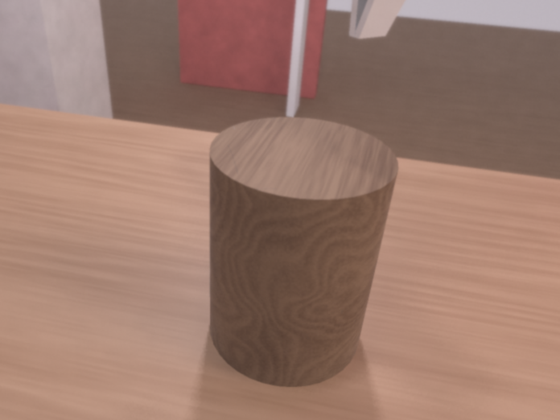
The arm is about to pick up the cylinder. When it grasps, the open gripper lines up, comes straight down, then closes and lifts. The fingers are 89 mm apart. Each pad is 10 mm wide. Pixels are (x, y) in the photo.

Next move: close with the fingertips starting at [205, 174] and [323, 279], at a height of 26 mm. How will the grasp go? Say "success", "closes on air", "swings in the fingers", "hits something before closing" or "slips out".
hits something before closing
